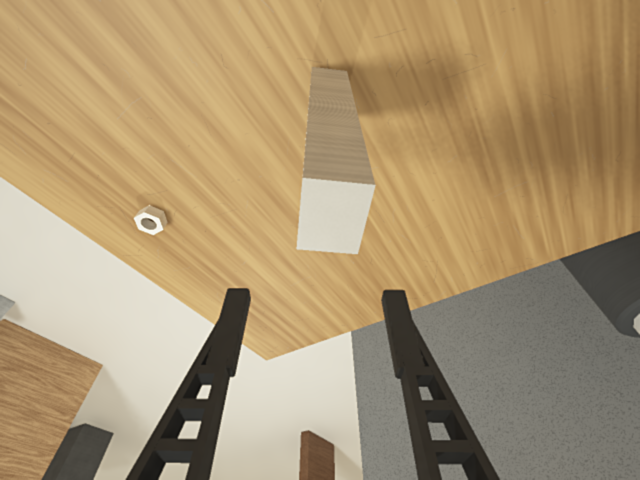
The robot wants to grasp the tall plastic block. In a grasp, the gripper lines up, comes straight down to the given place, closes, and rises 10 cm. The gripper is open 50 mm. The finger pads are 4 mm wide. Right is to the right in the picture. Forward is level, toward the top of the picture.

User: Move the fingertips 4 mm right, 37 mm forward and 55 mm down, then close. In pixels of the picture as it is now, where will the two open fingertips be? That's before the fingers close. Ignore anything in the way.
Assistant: (268, 139) and (383, 141)

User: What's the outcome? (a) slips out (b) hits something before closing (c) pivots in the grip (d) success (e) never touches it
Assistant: d

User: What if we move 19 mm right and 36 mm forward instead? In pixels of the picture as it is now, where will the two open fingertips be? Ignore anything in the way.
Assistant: (296, 216) and (458, 218)

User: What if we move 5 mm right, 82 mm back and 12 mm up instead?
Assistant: (278, 415) and (375, 415)
